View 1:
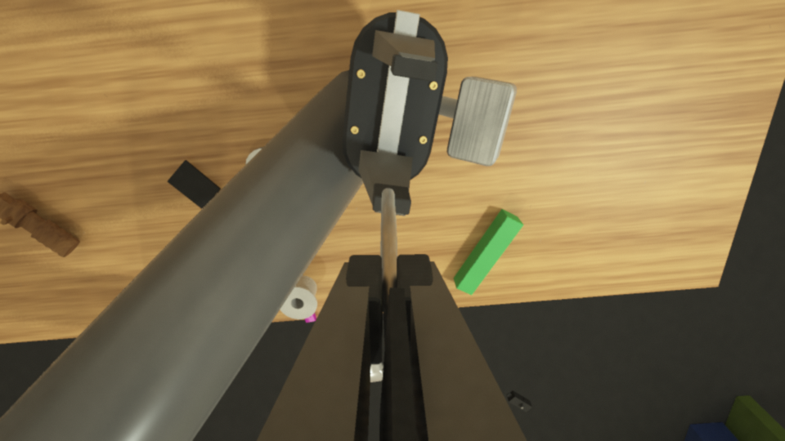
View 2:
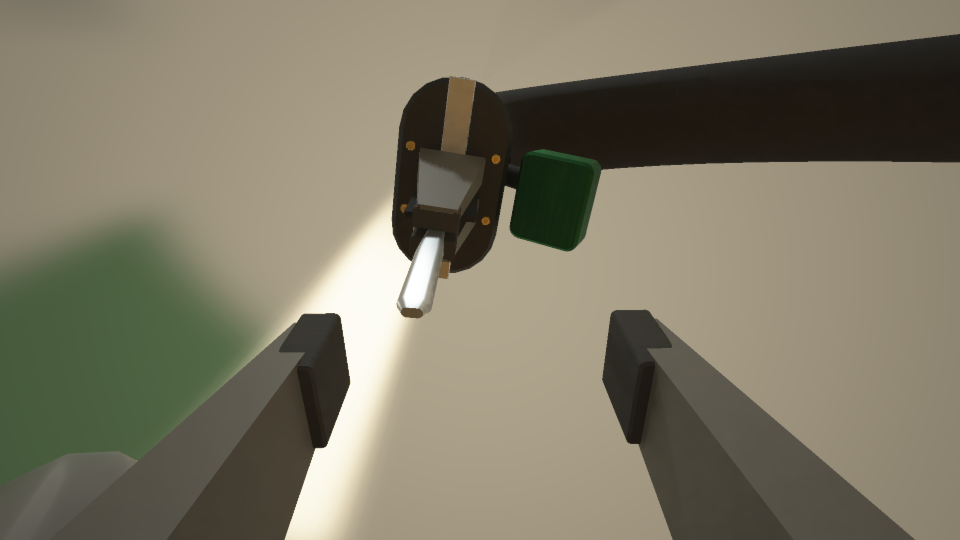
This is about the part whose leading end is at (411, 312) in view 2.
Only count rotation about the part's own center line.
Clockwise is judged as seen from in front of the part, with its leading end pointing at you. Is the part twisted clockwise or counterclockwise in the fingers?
Counterclockwise
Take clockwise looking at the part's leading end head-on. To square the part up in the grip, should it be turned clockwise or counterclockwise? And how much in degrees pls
Clockwise, 4 deg
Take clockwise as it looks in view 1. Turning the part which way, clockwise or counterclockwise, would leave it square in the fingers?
Counterclockwise
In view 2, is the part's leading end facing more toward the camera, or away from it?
Toward
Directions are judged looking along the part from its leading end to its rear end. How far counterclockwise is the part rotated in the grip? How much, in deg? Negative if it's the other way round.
+4
